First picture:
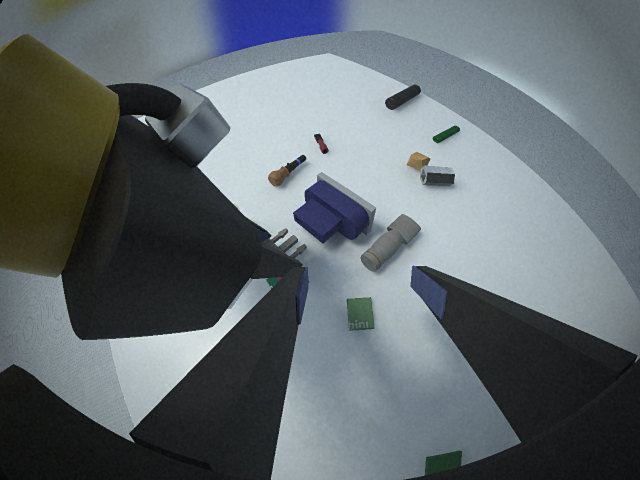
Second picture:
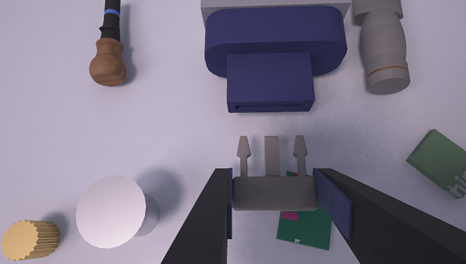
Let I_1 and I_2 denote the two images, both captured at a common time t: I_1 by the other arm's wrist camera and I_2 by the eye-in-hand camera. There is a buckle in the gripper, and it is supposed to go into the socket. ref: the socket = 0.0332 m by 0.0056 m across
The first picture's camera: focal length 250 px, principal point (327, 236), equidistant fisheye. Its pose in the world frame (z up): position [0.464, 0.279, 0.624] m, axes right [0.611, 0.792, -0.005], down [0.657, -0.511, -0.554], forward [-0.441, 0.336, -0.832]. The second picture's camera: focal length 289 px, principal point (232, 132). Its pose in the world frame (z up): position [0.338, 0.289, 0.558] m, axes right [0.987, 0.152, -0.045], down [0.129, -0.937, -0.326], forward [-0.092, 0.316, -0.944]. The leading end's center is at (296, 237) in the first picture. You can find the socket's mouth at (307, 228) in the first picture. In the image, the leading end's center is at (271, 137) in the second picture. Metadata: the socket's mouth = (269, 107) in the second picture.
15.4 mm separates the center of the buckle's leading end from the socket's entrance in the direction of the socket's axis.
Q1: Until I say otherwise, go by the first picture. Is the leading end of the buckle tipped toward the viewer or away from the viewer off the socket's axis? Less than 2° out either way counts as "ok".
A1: ok

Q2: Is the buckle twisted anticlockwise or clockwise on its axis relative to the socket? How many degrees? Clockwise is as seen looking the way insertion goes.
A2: 0°

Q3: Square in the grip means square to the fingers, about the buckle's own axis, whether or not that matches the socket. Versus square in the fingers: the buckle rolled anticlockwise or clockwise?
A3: anticlockwise
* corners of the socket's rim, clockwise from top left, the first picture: (295, 217), (319, 236), (320, 239), (296, 220)
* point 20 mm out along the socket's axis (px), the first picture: (292, 240)
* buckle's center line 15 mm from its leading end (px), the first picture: (284, 247)
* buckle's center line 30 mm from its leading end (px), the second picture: (274, 202)
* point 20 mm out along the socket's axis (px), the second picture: (271, 146)
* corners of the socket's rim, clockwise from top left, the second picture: (235, 105), (305, 104), (302, 108), (235, 109)
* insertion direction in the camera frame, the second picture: [0.00, -0.95, 0.33]
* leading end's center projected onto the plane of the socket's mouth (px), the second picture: (269, 107)
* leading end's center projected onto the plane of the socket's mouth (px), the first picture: (307, 228)
